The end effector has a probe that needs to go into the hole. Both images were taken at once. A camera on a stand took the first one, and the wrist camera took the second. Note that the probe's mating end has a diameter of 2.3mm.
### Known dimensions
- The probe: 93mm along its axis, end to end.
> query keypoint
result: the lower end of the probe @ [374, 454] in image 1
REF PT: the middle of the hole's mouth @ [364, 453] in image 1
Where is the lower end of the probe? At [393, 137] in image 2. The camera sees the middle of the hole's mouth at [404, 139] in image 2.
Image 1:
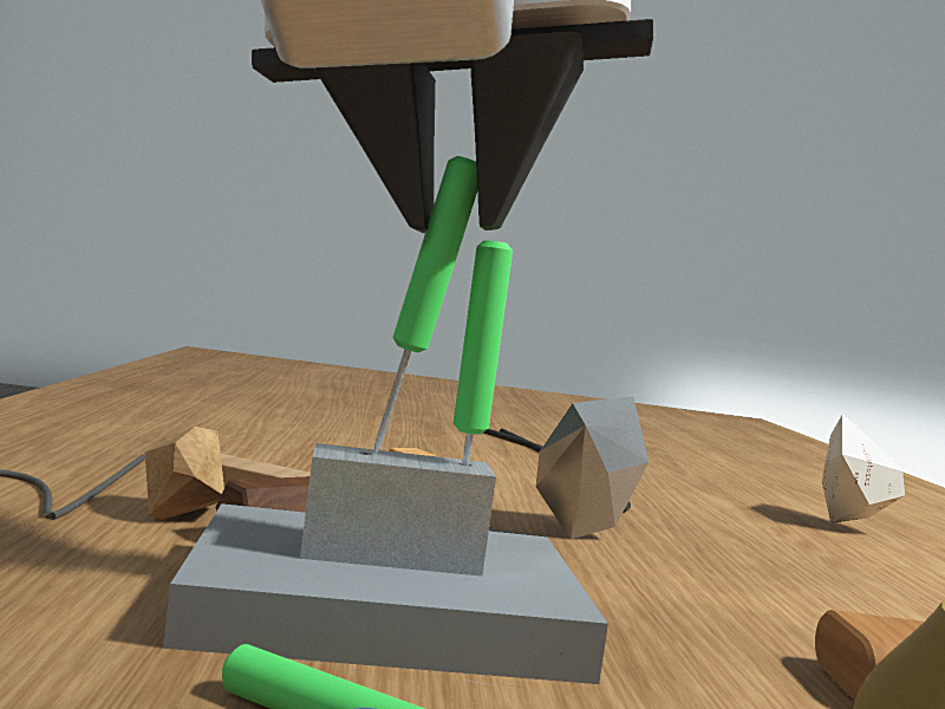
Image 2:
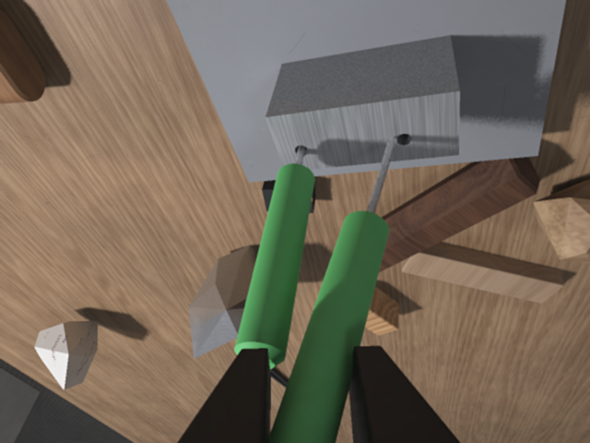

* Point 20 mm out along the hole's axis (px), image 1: [373, 389]
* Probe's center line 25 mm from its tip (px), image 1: [399, 377]
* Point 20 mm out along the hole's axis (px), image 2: [405, 187]
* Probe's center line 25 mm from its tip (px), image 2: [375, 195]
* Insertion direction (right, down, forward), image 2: [0.14, -0.75, 0.64]
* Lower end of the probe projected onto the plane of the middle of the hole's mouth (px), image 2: [393, 137]
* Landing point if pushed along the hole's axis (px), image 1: [374, 455]

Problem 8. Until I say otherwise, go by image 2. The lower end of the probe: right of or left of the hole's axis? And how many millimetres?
3.1 mm left

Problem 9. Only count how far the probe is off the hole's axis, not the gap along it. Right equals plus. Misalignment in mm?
-3.1 mm

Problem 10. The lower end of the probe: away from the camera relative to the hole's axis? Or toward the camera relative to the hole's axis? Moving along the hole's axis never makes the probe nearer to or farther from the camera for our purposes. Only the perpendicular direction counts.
Toward

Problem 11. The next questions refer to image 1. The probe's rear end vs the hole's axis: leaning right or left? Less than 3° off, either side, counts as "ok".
Right

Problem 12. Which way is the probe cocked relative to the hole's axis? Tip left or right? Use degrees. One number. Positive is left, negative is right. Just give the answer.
+10
